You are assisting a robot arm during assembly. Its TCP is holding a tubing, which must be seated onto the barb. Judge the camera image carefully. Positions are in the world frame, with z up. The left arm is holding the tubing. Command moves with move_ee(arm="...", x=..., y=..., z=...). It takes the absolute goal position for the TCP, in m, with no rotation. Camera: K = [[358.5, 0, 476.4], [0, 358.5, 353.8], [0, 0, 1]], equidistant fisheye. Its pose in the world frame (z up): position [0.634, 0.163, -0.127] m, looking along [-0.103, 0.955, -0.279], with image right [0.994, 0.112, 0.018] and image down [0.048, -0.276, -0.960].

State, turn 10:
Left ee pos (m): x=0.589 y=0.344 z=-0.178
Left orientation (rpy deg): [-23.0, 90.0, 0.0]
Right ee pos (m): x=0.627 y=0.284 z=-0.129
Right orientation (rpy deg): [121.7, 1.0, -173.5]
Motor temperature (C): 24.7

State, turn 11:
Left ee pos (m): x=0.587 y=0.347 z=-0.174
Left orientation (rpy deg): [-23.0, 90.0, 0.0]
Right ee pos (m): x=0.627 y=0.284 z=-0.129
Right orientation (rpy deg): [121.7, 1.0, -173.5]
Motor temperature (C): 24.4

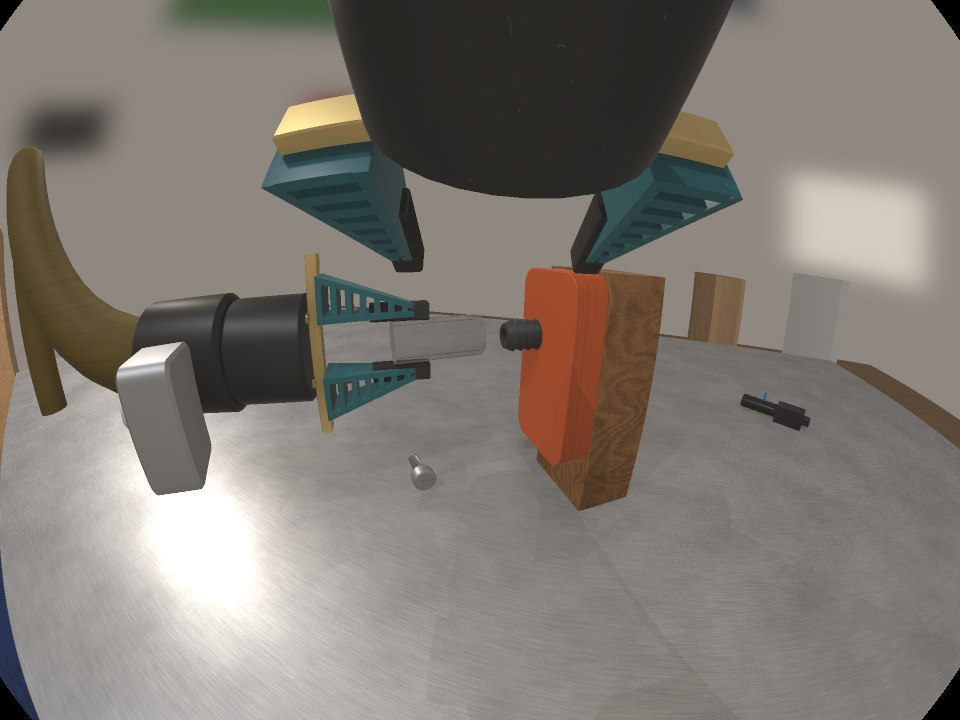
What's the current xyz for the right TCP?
x=0.627 y=0.284 z=-0.129
